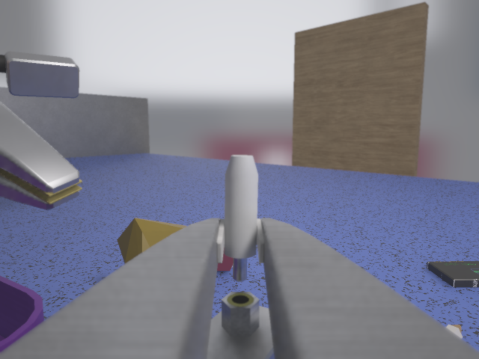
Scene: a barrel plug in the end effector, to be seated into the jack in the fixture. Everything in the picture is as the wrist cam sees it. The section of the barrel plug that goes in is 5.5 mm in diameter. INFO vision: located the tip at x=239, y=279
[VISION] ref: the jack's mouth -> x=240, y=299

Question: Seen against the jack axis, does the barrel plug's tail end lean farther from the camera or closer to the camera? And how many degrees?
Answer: farther, 1°

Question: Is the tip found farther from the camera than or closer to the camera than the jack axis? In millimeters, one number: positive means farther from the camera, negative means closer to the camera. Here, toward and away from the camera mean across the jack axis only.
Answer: 13.2

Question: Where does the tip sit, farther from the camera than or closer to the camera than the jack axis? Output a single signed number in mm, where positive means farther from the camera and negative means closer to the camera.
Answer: 13.2
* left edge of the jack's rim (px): x=231, y=299
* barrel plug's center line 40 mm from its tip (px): x=241, y=178
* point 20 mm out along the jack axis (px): x=240, y=244
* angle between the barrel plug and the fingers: 95°
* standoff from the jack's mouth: 1.1 mm
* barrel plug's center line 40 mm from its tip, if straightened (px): x=239, y=178
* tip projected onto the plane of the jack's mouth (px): x=239, y=282
